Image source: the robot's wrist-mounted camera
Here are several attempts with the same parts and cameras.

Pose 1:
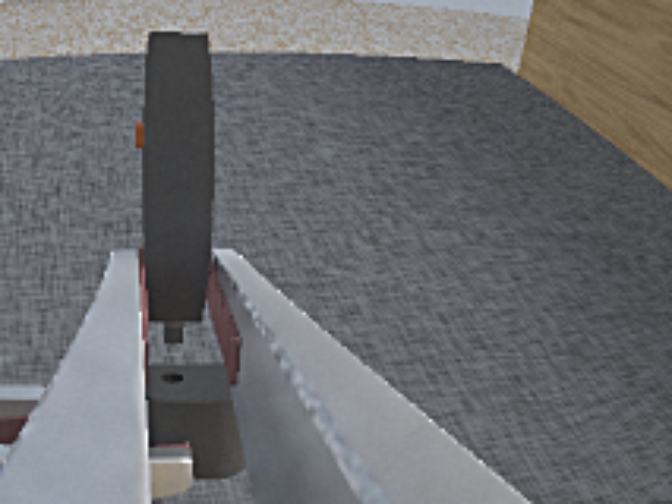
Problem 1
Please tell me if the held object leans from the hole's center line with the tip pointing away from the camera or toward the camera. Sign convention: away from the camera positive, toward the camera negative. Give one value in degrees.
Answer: 0

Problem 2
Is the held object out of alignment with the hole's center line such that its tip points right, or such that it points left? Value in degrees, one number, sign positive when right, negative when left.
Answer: 0
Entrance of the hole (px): (172, 378)
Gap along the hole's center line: 7 mm

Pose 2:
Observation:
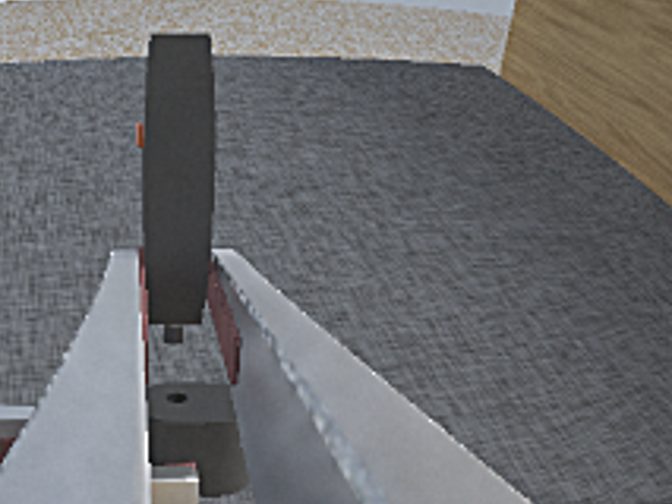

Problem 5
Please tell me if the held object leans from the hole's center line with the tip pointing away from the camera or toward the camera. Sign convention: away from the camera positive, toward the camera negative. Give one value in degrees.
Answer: +1

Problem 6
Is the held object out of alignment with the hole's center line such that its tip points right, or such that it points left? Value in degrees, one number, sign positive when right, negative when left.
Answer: 0
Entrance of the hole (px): (177, 398)
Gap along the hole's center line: 11 mm

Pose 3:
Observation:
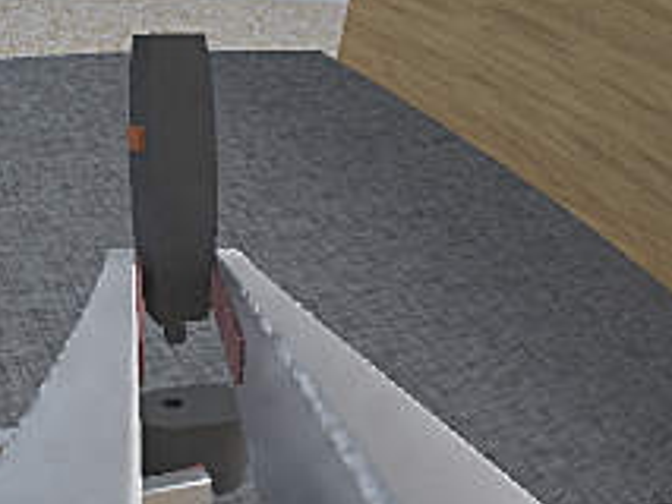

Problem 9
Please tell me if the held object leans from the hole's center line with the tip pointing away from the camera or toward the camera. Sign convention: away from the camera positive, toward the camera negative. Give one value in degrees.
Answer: +1

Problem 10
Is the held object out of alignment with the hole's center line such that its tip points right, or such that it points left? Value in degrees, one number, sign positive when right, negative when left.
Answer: +2
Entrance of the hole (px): (172, 403)
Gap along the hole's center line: 12 mm

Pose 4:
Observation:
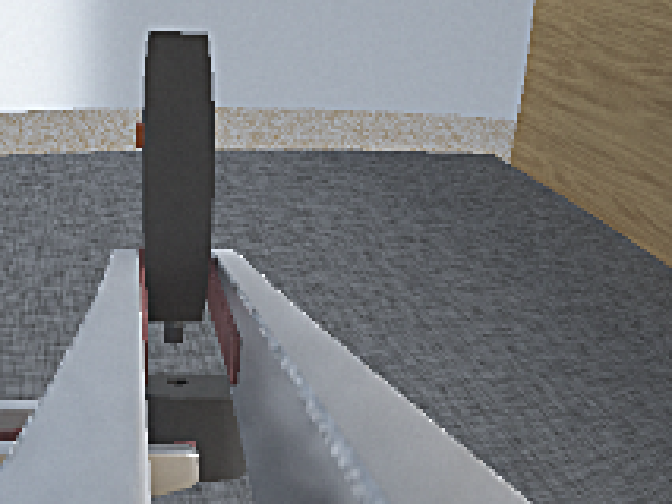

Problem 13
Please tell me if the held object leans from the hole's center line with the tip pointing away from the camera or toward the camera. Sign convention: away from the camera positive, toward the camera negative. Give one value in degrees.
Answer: +9

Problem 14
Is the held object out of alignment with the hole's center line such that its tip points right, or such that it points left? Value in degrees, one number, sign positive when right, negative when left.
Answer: -1
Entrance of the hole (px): (177, 382)
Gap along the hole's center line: 9 mm

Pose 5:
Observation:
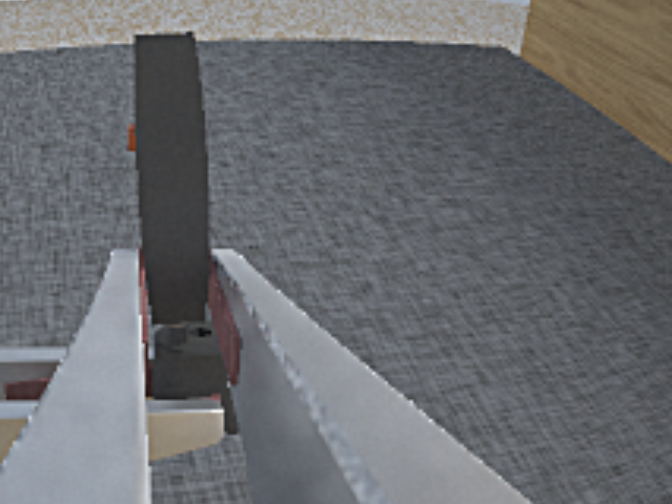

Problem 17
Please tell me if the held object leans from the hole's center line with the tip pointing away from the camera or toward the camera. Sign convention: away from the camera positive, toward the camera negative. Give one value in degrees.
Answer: +1

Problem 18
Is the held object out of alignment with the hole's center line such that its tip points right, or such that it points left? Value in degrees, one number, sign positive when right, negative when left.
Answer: +2
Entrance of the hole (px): (200, 332)
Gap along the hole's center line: 0 mm
